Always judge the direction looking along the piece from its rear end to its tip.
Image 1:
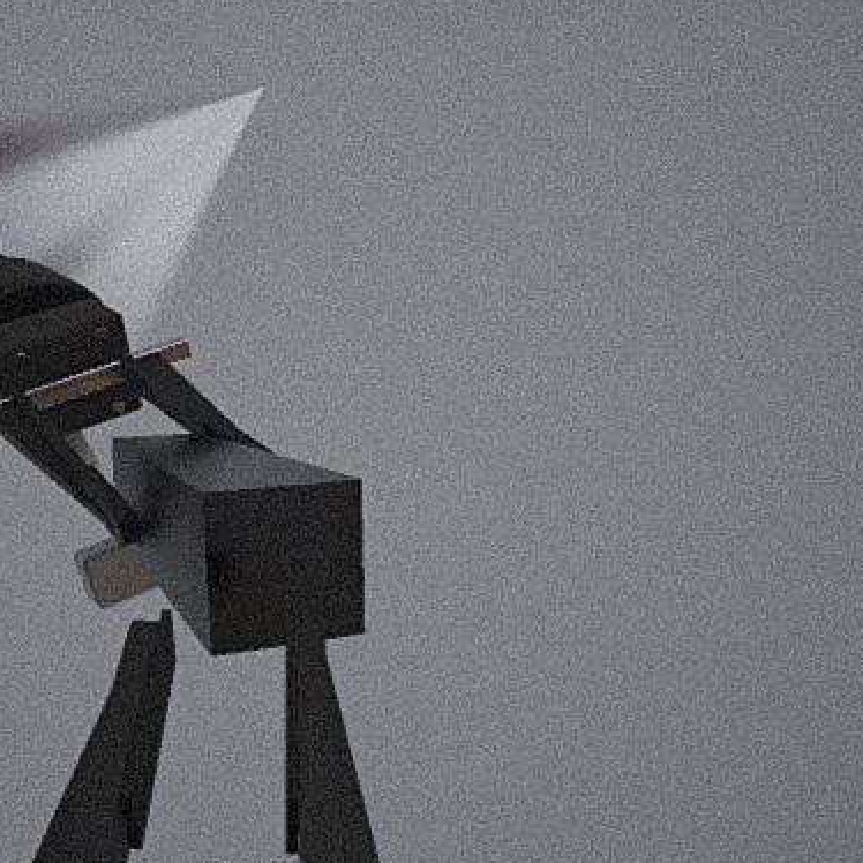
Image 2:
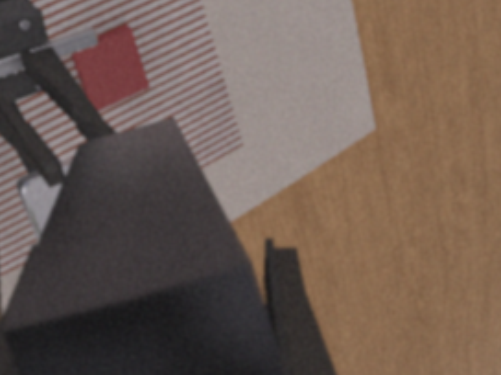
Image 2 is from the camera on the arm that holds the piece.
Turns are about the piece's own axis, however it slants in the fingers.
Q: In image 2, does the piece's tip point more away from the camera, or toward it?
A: away

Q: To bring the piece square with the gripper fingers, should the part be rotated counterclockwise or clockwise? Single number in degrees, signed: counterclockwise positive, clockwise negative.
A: -16
